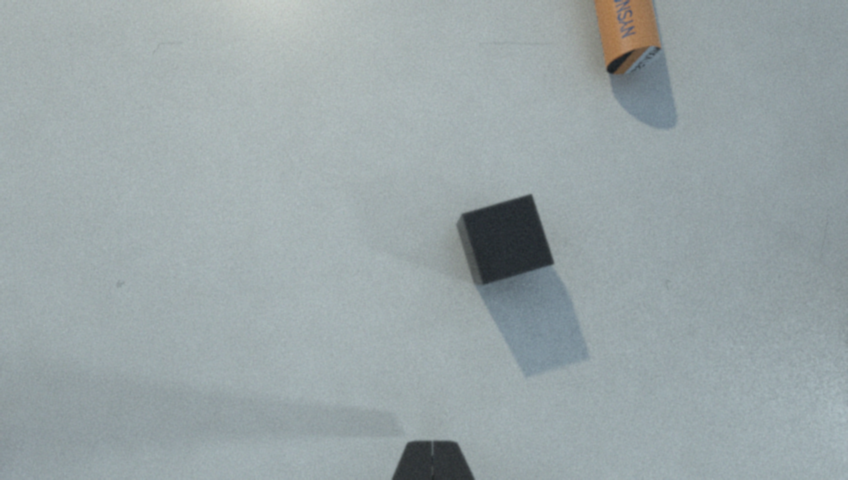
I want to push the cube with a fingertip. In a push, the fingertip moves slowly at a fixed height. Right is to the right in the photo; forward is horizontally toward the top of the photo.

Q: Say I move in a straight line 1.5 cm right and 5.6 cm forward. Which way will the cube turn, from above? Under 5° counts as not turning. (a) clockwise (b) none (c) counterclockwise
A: a

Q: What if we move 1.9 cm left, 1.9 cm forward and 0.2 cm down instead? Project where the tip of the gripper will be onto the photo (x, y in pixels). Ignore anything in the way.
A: (368, 379)

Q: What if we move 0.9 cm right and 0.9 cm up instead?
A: (465, 463)
